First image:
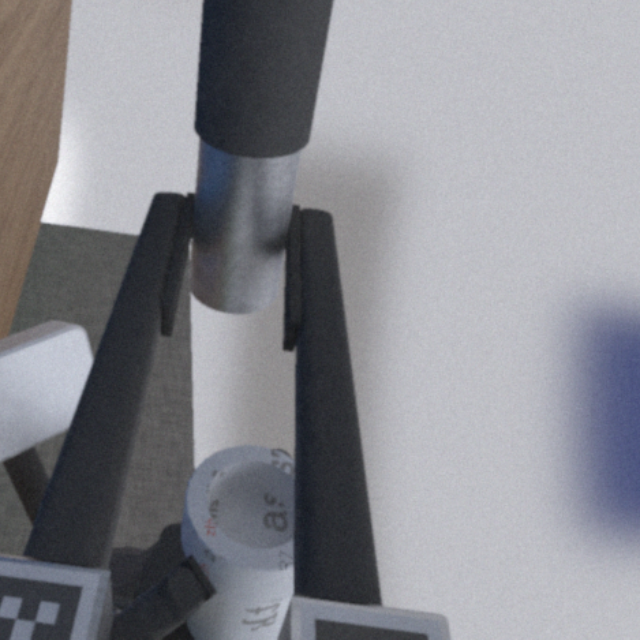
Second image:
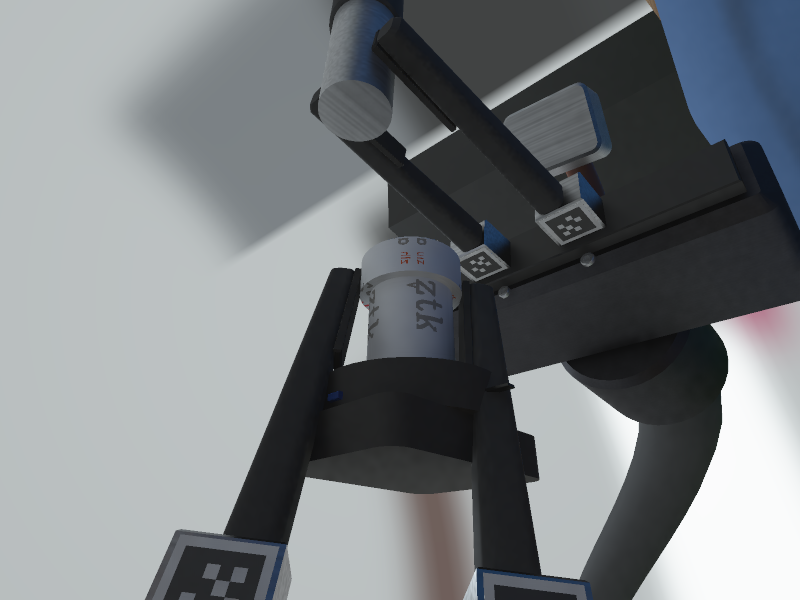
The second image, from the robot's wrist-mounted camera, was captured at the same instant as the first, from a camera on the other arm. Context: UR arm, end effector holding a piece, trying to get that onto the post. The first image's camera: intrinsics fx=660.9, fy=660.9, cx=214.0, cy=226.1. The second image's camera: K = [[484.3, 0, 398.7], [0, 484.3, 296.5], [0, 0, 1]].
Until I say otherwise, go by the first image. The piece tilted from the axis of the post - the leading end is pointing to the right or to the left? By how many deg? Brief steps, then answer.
Leading end at (257, 501)
30 mm back along its center line: (238, 589)
If it were straight, that would be at (241, 586)
The difference has a component of 2.4 px to the left
At about 4.63 px/mm, that's 2.4 / 4.63 = 0.5 mm
Its rear end leans asin(0.5 / 30) = 1° that way, so its leading end points to the right
Answer: 1° right
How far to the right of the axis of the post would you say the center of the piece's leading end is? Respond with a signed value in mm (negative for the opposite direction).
11.2
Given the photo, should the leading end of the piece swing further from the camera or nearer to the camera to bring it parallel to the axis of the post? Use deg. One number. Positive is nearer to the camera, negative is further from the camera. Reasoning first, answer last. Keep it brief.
Leading end at (257, 501)
30 mm back along its center line: (238, 589)
If it were straight, that would be at (241, 586)
The difference has a component of 3.5 px nearer to the camera
At about 4.55 px/mm, that's 3.5 / 4.55 = 0.8 mm
Its rear end leans asin(0.8 / 30) = 2° that way, so its leading end points further from the camera
Answer: 2
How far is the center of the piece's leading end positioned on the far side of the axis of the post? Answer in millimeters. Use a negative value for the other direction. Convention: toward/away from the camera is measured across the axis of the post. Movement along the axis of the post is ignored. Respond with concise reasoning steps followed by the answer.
The first image: leading end at (257, 501), post at (233, 285)
The second image: leading end at (410, 265), post at (355, 112)
Let g be the gap along the axis, d the offset away from the first image's camera, and s the offset to the right in the first image
s ≈ 11.2 mm
In the first image it looks 40.9 mm out along the axis: 0.79 g - 0.61 d + 0.03 s = 40.9
In the second image it looks 20.9 mm across the axis (right is positive): -0.85 d - 0.53 s = 20.9
Solving: g = 27.0 mm, d = -31.6 mm
Answer: -31.6
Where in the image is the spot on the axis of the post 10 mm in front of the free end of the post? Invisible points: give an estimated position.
(228, 320)
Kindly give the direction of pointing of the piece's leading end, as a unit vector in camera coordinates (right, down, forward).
[0.10, -0.85, -0.52]
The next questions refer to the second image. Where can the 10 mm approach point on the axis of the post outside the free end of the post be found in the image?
(351, 140)
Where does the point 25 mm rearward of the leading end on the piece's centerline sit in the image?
(410, 346)
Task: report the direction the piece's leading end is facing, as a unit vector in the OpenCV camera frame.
[0.01, -0.87, 0.49]
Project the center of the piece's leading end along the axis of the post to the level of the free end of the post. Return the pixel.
(413, 192)
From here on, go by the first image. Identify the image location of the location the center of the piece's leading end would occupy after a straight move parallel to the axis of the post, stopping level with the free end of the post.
(275, 404)
